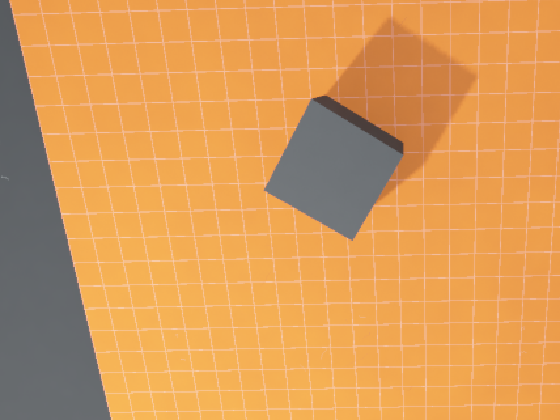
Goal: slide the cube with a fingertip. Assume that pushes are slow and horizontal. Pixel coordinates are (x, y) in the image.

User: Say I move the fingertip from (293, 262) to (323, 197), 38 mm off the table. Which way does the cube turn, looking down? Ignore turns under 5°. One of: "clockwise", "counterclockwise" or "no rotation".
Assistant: no rotation
